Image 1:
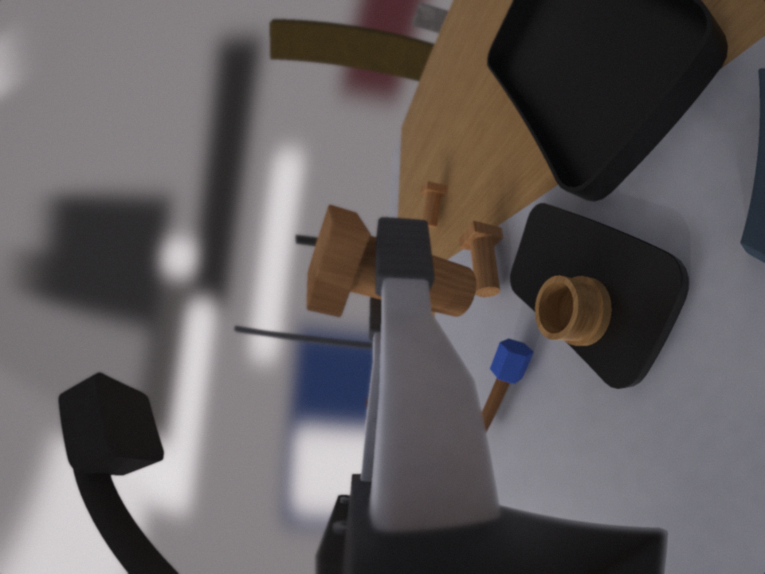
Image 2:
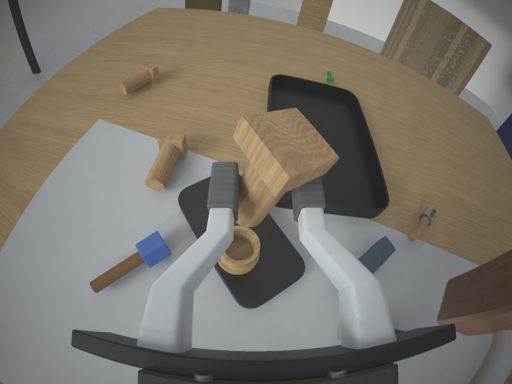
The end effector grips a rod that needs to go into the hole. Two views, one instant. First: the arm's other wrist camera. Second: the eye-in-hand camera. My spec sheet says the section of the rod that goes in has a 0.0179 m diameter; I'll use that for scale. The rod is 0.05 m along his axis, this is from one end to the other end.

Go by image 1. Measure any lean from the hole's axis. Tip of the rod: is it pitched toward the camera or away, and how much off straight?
Away, 9°
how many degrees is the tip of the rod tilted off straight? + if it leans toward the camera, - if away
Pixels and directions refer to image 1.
-9°
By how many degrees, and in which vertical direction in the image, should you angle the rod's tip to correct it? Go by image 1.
7° up
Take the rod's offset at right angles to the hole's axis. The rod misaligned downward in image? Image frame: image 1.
No
